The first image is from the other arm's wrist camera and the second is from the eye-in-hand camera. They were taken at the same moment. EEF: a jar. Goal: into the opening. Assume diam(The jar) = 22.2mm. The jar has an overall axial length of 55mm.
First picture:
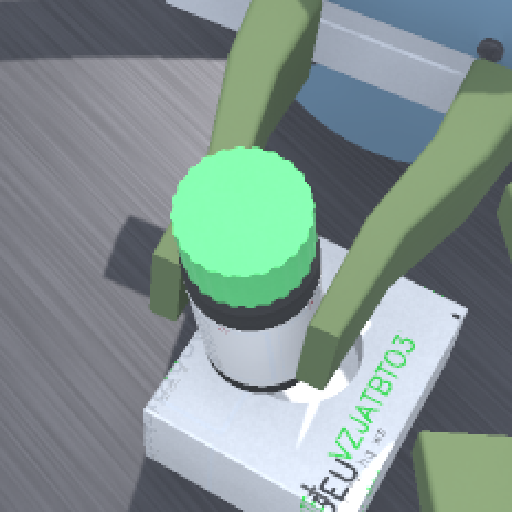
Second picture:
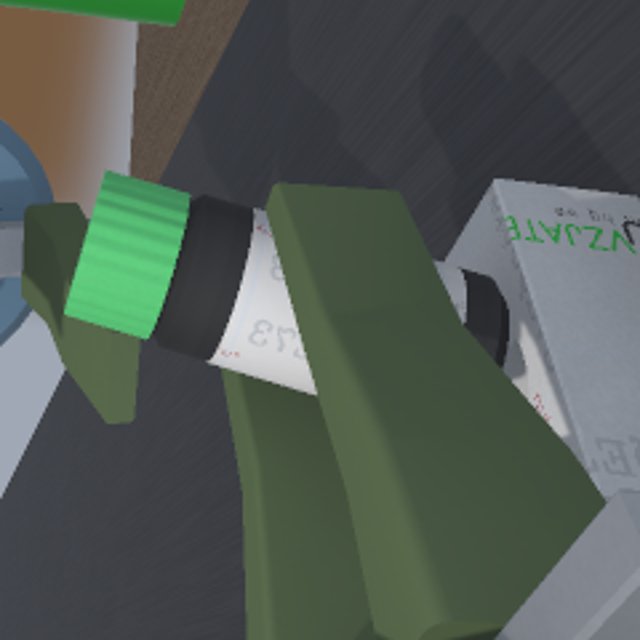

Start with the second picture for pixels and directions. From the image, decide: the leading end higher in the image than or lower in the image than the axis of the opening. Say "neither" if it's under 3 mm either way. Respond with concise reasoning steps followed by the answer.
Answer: Leading end at [478, 358], opening at [483, 404]
Gap along the axis ≈ 2.1 mm
Pushed straight in, it lands at [494, 360]
Its miss has a component of 45.3 px up in the image
Scale that way ≈ 7.41 px/mm
Offset = 45.3 / 7.41 = 6.1 mm
Answer: Higher
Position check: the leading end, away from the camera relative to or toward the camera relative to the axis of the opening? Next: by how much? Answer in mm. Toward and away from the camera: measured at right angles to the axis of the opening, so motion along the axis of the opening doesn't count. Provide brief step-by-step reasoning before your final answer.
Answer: The second picture: leading end at [478, 358], opening at [483, 404]
The first picture: leading end at [264, 339], opening at [298, 343]
Let g be the gap along the axis, d the offset away from the second picture's camera, and s the offset downward in the second picture
s ≈ -6.1 mm
In the second picture it looks 1.0 mm out along the axis: 0.9 g + 0.43 d + 0.01 s = 1.0
In the first picture it looks -0.3 mm out along the axis: 0.48 g - 0.74 d + 0.48 s = -0.3
Solving: g = 2.2 mm, d = -2.1 mm
Answer: 2.1 mm toward
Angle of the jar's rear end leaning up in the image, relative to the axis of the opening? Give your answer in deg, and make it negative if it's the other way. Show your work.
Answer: Leading end at [478, 358]
50 mm back along its center line: [121, 252]
If it were straight, that would be at [113, 312]
The difference has a component of 61.8 px up in the image
At about 7.3 px/mm, that's 61.8 / 7.3 = 8.5 mm
Its rear end leans asin(8.5 / 50) = 10° that way, so its leading end points down in the image
Answer: 10
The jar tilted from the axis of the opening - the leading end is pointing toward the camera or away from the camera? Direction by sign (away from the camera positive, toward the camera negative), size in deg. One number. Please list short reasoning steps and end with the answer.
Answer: If it were straight, the jar would be seen about 65° from end-on
It's seen about 71° from end-on
Its rear end leans 71 - 65 = 6° away from the camera, so its leading end points toward the camera
Answer: -6
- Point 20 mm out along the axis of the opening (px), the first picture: [308, 289]
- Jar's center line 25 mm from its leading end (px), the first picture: [255, 288]
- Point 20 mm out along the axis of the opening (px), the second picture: [339, 386]
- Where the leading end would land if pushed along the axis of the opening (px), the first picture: [263, 344]
